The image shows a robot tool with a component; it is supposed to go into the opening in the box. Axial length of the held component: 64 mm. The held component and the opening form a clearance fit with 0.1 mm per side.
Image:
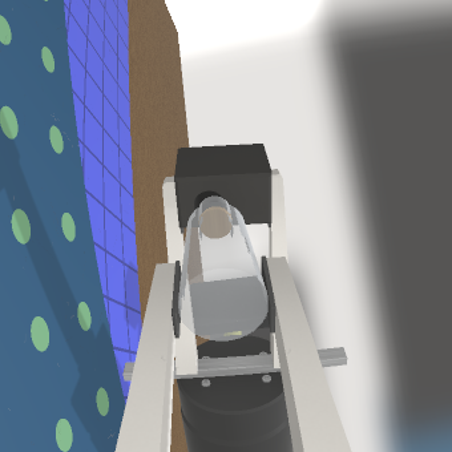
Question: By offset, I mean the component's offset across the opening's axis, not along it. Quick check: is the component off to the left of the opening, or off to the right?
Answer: It's off to the right.

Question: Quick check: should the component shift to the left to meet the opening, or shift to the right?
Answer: It should shift to the left.

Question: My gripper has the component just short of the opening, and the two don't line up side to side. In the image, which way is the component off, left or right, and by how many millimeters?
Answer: Right, 2.0 mm

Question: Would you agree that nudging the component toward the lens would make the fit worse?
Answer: Yes

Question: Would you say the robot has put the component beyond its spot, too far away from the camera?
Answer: No

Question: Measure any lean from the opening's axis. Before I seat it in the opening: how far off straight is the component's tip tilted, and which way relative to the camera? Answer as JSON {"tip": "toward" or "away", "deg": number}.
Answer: {"tip": "away", "deg": 3}

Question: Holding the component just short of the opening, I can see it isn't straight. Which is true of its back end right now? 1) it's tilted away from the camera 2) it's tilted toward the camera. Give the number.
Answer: 2

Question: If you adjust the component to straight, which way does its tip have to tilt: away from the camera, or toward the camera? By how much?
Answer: Toward the camera, 3 degrees
